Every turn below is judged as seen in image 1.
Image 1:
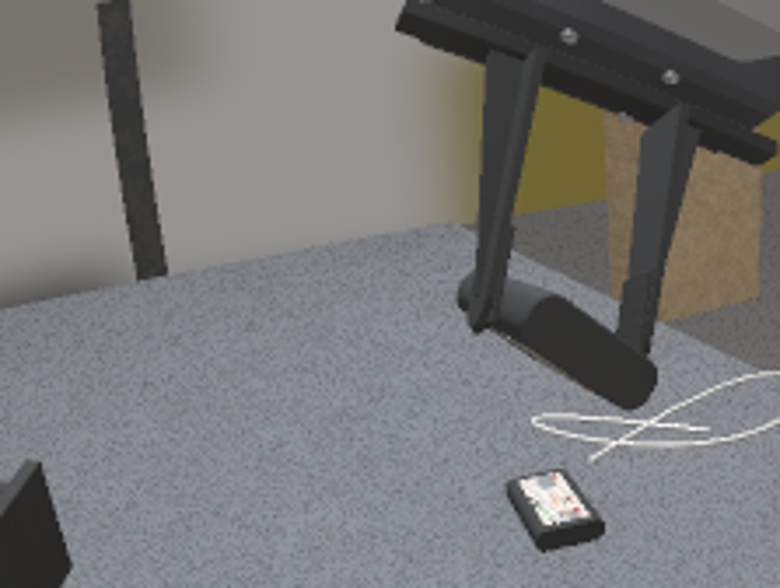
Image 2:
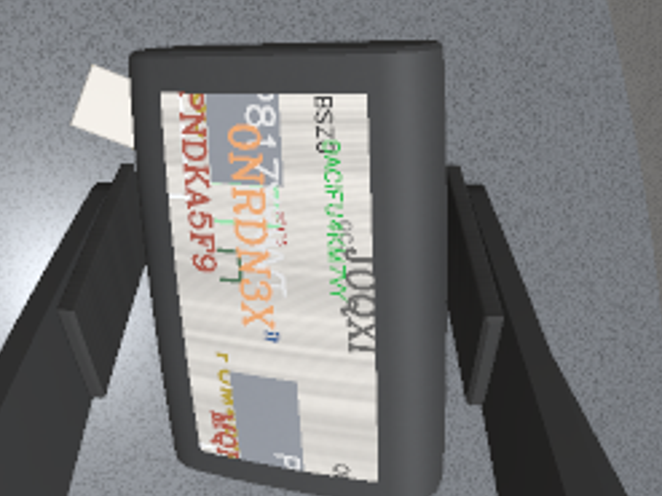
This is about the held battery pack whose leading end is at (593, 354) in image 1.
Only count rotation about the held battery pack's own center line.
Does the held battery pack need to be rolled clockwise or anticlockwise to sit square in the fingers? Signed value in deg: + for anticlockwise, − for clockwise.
17
